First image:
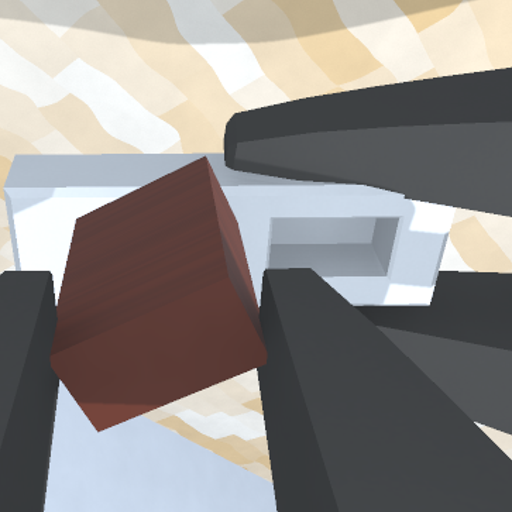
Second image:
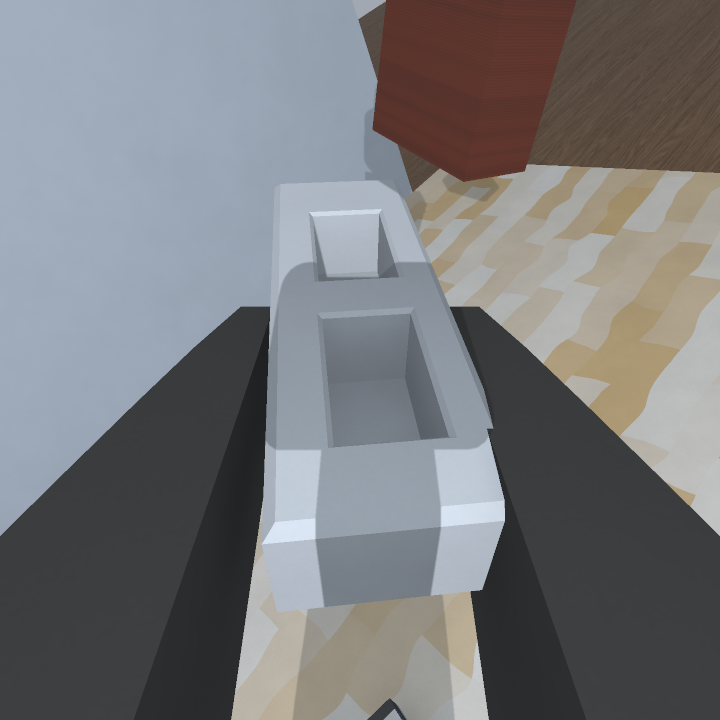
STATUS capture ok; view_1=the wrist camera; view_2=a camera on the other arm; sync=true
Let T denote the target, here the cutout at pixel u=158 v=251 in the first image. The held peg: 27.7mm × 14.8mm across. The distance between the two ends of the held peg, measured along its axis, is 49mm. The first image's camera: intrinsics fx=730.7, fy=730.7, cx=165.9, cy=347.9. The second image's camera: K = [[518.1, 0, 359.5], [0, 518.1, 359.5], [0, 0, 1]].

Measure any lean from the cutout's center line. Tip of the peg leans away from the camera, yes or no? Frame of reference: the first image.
Yes
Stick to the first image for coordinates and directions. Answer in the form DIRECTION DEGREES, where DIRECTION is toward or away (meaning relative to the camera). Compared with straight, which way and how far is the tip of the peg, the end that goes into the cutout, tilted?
away 5
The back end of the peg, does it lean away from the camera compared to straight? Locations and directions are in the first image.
No
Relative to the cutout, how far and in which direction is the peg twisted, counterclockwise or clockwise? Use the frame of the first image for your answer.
It's twisted 26° counterclockwise.
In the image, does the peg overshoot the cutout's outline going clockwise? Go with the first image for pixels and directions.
No.
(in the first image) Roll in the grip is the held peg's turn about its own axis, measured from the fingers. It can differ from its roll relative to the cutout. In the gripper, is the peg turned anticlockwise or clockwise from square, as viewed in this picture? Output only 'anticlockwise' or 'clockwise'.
anticlockwise
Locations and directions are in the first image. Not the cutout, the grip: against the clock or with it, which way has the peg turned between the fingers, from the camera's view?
against
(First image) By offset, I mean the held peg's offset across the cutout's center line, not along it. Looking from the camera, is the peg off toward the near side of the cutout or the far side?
Near side
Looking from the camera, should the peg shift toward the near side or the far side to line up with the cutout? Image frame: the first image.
Far side
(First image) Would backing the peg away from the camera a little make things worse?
No
